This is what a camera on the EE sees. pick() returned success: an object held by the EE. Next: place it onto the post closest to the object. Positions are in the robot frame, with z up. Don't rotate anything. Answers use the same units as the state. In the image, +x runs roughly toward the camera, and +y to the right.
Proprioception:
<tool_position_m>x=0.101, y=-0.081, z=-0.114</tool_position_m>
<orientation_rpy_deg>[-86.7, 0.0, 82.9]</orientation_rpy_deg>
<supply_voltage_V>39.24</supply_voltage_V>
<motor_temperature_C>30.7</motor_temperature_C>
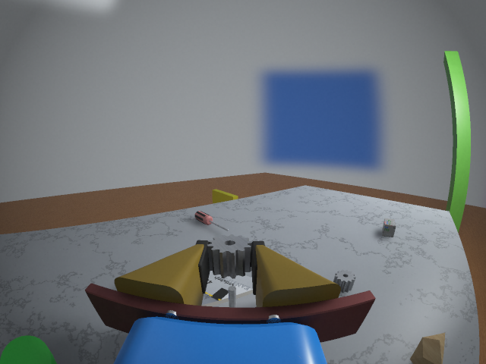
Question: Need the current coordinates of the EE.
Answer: x=0.101, y=-0.081, z=-0.114

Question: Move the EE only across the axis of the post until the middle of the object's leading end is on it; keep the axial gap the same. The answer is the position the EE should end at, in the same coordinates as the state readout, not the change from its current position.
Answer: x=0.097, y=-0.080, z=-0.114
